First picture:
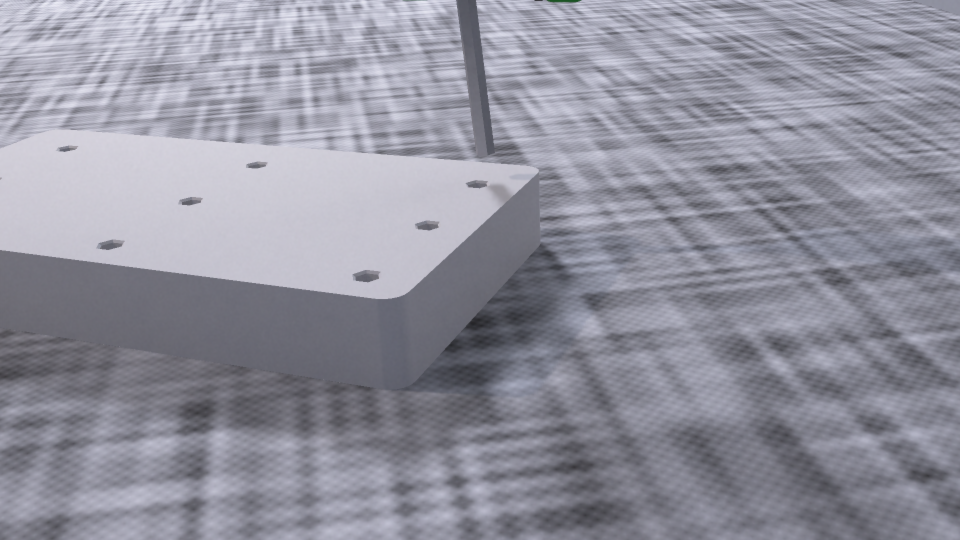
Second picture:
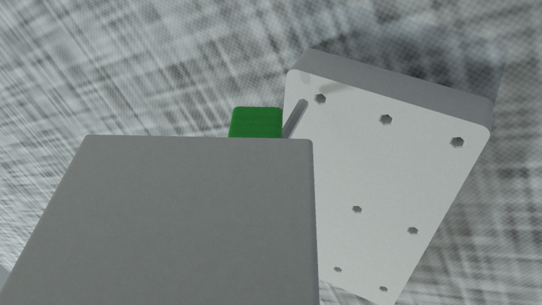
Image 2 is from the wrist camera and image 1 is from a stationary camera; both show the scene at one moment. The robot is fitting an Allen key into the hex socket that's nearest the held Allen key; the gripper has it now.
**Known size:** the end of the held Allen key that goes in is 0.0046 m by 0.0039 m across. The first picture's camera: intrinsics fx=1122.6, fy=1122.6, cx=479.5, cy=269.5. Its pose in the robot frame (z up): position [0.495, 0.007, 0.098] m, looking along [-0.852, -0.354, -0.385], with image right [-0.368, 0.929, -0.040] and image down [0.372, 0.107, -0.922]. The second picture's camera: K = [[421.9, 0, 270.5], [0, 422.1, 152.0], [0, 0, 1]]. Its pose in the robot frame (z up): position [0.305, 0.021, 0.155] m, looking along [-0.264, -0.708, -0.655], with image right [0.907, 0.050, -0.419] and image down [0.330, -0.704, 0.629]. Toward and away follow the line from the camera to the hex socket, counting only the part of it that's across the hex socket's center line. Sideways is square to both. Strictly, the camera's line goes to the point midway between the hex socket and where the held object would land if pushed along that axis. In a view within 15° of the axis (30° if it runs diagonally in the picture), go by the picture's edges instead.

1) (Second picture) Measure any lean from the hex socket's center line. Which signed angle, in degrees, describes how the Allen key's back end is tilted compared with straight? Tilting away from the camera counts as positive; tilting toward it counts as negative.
+4°

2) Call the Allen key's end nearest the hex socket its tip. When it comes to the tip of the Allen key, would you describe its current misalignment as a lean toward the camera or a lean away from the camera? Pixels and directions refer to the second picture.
Toward

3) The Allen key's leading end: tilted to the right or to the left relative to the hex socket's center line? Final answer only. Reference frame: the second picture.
left

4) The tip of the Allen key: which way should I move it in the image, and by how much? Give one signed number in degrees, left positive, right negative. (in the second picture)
-3°

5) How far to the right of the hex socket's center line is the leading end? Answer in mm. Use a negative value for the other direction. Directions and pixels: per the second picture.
-4.9
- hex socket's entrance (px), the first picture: [477, 184]
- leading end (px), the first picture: [485, 154]
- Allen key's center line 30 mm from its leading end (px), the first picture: [468, 23]
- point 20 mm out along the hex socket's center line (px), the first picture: [473, 97]
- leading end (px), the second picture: [303, 102]
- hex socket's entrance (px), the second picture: [320, 99]
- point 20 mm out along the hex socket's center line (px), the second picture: [302, 127]
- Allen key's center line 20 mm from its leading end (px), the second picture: [285, 135]
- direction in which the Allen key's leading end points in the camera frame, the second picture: [0.40, -0.69, 0.60]
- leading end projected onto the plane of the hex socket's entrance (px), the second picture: [308, 95]
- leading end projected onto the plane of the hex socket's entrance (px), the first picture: [486, 177]
